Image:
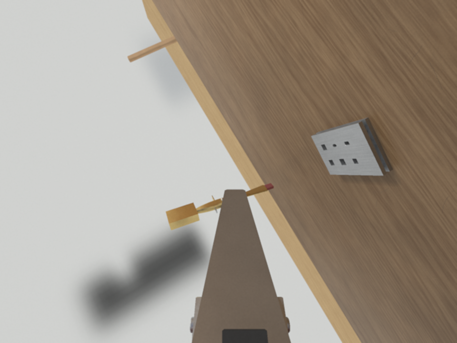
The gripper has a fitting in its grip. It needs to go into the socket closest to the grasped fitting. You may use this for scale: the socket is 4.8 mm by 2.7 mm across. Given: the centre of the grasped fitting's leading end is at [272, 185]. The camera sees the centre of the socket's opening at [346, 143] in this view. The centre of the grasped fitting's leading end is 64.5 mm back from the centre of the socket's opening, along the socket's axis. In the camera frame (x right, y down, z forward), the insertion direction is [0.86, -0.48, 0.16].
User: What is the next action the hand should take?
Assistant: Swing the fitting's rear end 11° toward the bottom of the picture and 8° away from the viewer, pivoting on its tip. Turn it 34° anticlockwise, as seen from its rear end. Move the fitting 1.3 mm toward the bottom of the picture and 0.6 mm toward the viewer. Then push it straight in.

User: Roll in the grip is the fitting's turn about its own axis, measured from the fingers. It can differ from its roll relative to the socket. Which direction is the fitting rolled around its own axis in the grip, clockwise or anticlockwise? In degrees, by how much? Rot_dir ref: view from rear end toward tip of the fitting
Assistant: Unclear from this view: probably between 28° clockwise and 37° anticlockwise. I'd look again from closer, or from another side.
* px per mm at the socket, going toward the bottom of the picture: 1.4
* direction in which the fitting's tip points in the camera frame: [0.92, -0.28, 0.26]
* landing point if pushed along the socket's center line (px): [345, 142]
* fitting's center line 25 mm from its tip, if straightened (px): [241, 203]
